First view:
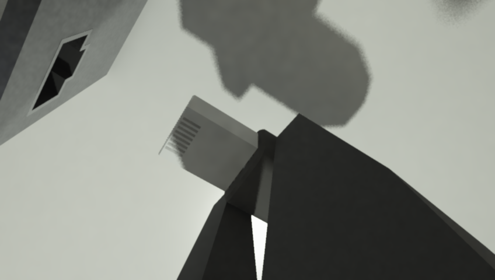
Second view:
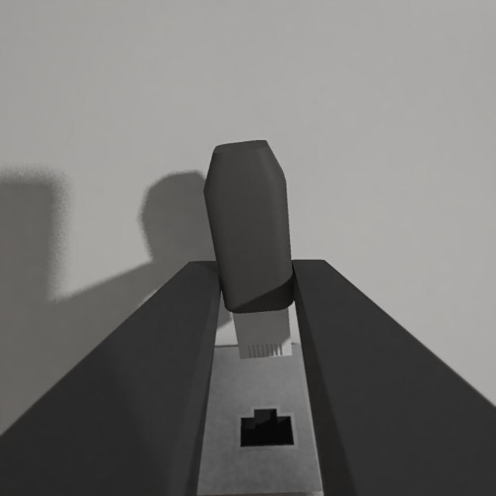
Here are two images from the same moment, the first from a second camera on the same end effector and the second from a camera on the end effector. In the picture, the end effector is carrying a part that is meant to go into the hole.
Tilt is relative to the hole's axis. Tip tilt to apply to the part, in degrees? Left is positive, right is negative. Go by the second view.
+4°
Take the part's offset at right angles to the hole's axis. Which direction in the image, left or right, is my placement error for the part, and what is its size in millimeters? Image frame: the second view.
Right, 0.7 mm
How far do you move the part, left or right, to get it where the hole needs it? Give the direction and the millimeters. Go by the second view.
0.7 mm left
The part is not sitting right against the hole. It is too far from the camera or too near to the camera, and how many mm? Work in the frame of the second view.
Too far from the camera, by 7.8 mm.
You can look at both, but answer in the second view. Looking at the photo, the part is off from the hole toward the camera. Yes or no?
No
